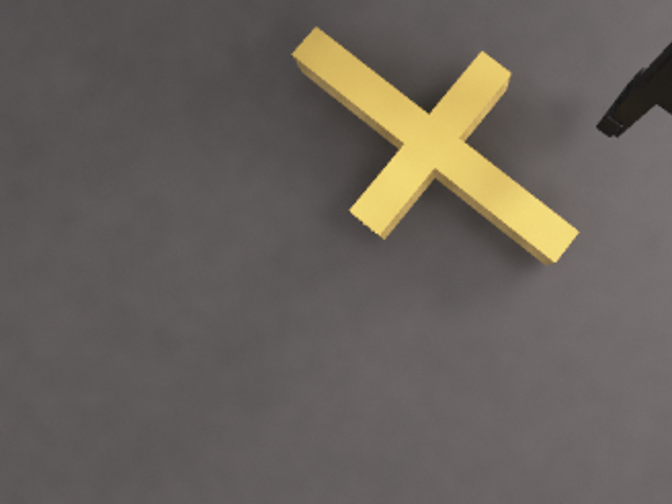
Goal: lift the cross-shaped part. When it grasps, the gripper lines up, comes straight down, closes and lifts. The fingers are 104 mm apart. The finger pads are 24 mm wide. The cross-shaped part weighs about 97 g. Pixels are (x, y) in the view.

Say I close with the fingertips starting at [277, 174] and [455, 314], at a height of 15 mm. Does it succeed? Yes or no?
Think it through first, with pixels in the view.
Way in: clear.
The fingers overlap it by 12 mm from their tips.
Width at the pads: 16 mm
Once gripped, the pads press on it head-on.
Weight: about 97 g
Center of mass: [432, 147], 46 mm horizontally from the middle of where it's gripped
The pads can hold that.
Answer: Yes
